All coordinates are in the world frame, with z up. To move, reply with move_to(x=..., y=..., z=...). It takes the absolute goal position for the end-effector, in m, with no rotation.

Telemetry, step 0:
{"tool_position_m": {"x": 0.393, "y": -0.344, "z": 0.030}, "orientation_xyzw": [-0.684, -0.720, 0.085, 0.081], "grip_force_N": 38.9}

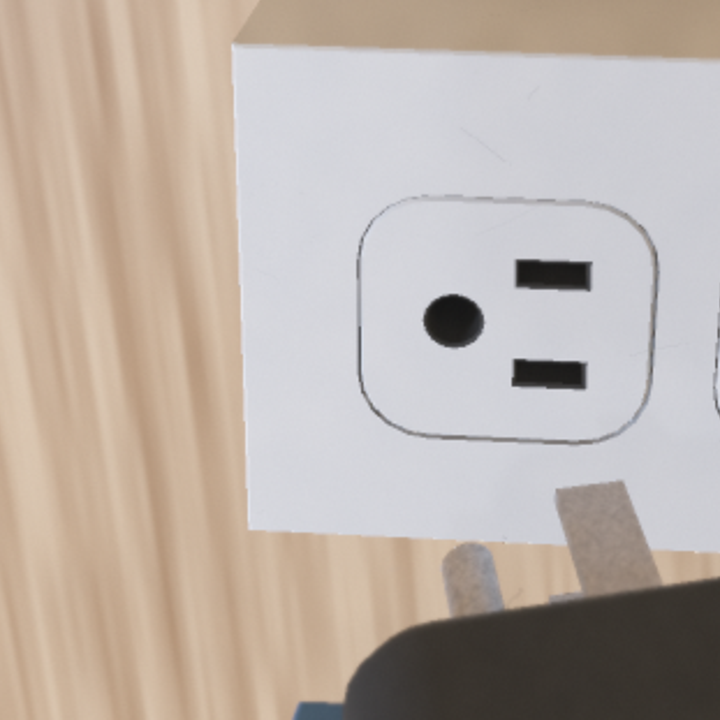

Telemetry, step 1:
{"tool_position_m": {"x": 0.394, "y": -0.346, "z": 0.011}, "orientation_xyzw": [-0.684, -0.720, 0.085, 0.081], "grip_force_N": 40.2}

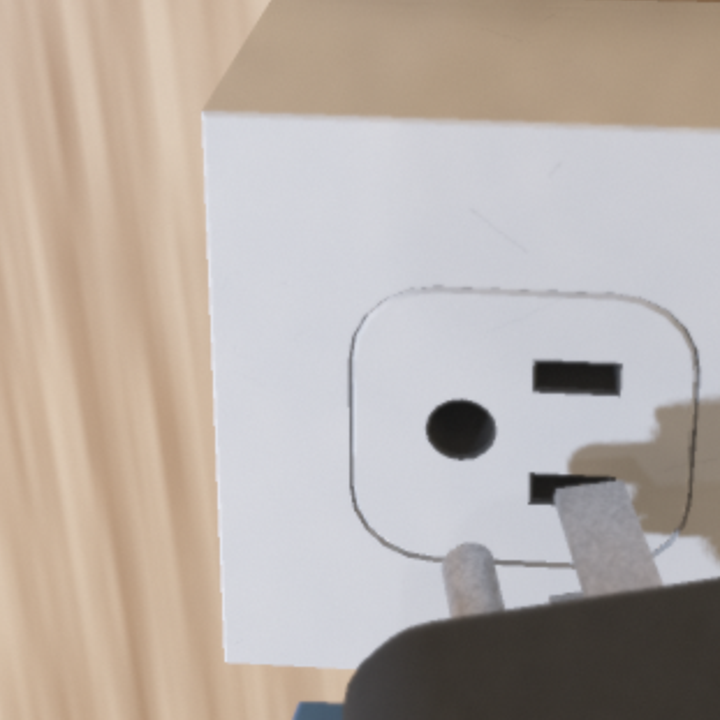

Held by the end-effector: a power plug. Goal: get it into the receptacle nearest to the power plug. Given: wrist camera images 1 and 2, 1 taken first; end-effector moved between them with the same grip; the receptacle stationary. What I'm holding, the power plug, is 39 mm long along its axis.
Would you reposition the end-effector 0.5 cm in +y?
move_to(x=0.394, y=-0.341, z=0.011)
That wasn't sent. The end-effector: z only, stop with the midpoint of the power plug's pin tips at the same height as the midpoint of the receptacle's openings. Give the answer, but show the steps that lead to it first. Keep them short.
Now at {"x": 0.394, "y": -0.346, "z": 0.011}
Move by {"x": 0.000, "y": 0.000, "z": -0.009}
x: 0.394 + 0.000 = 0.394
y: -0.346 + 0.000 = -0.346
z: 0.011 - 0.009 = 0.002
Answer: move_to(x=0.394, y=-0.346, z=0.002)
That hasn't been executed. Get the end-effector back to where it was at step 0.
move_to(x=0.393, y=-0.344, z=0.030)
